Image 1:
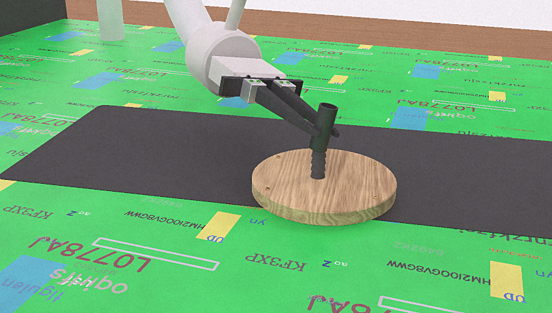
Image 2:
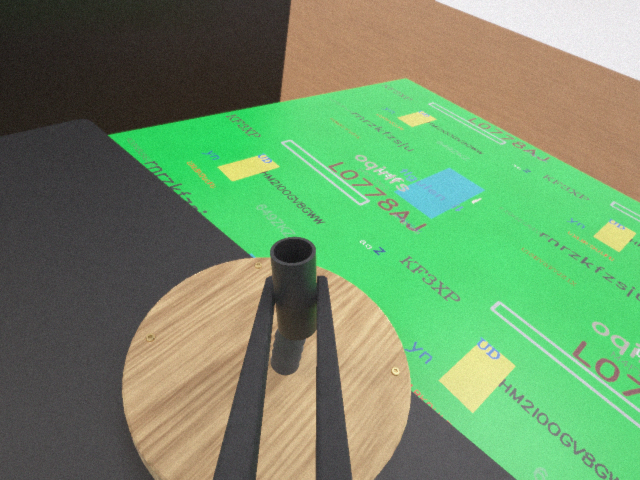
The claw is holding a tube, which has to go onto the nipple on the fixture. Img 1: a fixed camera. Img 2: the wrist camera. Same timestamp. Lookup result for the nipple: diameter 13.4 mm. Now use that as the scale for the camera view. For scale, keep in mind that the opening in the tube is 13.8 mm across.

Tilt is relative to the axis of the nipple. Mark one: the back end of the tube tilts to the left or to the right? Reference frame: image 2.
left
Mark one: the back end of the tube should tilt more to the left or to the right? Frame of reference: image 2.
right
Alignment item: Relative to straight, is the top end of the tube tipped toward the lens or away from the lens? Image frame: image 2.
The top end is tipped 4° away from the lens.
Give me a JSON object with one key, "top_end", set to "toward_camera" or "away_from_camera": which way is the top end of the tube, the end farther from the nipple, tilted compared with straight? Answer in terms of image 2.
{"top_end": "away_from_camera"}
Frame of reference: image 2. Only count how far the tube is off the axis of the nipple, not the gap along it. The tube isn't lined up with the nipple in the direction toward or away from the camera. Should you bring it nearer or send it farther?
Nearer
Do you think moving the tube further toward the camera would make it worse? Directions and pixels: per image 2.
No
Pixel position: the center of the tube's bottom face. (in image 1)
(317, 148)
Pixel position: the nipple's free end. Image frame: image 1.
(319, 149)
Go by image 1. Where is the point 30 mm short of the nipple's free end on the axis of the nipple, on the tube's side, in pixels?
(320, 117)
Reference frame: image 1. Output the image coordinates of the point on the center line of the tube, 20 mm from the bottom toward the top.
(323, 127)
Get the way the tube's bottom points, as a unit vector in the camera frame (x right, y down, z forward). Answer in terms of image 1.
[-0.21, 0.90, 0.39]
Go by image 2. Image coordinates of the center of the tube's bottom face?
(297, 325)
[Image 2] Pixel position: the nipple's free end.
(292, 328)
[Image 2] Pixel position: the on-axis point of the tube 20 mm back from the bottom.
(295, 290)
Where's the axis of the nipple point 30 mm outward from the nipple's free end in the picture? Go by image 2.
(302, 280)
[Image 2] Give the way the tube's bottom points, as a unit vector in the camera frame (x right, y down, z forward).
[0.01, 0.80, 0.61]
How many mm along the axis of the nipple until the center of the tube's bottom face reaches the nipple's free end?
2 mm
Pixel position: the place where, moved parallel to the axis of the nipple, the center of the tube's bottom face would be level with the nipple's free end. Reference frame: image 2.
(297, 327)
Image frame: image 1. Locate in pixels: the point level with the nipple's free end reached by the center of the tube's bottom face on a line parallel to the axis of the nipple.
(317, 150)
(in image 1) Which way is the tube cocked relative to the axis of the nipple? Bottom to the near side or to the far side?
near side
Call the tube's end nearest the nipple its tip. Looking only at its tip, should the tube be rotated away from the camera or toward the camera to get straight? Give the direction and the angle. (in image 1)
Away from the camera, 2°
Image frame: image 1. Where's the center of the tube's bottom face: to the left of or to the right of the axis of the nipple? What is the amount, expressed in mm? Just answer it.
left, 1 mm
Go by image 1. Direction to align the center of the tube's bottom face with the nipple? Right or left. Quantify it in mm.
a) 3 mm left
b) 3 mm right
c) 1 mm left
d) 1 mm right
d
